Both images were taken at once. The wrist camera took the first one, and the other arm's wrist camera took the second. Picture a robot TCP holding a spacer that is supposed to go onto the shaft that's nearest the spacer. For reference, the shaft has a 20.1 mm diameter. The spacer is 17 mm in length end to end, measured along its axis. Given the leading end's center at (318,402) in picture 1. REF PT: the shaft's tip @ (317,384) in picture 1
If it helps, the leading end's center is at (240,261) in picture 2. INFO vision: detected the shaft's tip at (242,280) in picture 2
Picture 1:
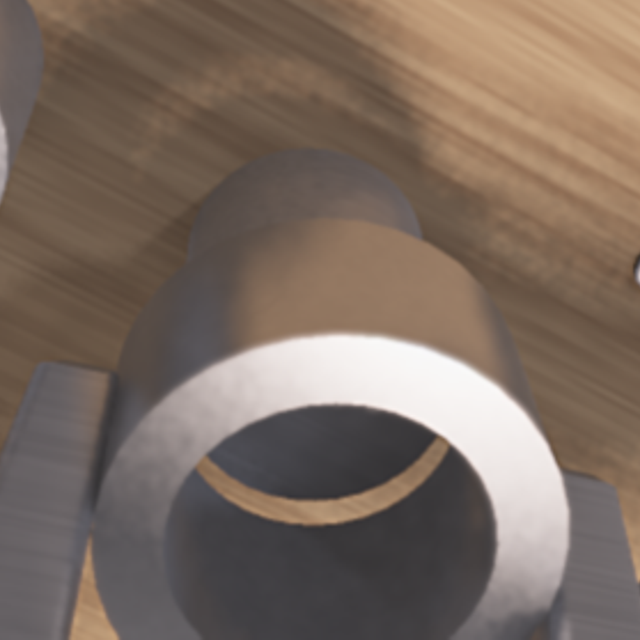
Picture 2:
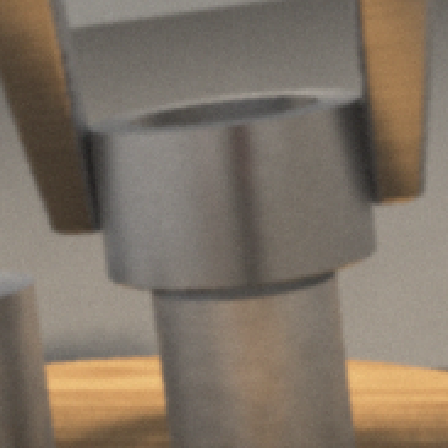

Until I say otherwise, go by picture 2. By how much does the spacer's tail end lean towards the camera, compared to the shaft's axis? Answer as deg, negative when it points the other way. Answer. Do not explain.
0

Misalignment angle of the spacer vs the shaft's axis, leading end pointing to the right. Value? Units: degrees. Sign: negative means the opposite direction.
0

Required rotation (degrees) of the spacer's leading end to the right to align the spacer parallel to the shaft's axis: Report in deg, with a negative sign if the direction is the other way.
0

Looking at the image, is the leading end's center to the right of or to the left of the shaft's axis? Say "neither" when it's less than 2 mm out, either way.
neither

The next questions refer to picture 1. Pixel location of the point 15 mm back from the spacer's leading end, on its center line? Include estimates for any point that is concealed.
(330,531)

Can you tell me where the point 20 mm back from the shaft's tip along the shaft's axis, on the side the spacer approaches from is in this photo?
(334,558)

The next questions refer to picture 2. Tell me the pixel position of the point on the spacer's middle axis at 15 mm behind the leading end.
(224,125)

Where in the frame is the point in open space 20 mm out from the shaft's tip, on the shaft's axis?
(221,99)

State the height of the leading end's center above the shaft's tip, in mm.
2.1 mm

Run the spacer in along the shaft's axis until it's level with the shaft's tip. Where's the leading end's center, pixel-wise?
(242,280)

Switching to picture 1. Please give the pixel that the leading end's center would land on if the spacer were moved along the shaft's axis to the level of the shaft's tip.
(317,387)
